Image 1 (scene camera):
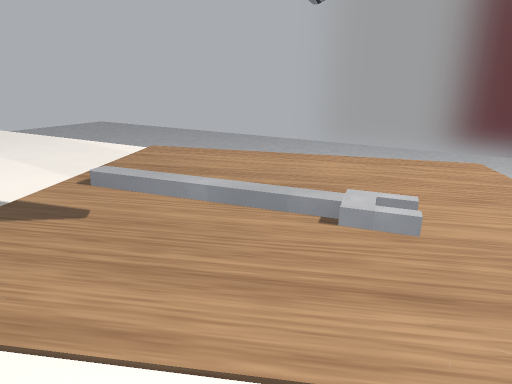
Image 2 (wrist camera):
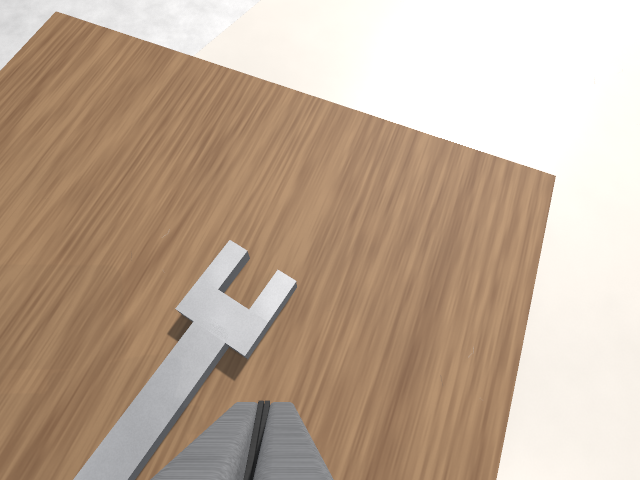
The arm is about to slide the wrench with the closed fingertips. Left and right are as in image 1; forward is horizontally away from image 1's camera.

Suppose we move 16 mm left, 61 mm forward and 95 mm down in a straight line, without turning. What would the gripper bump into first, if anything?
Nothing
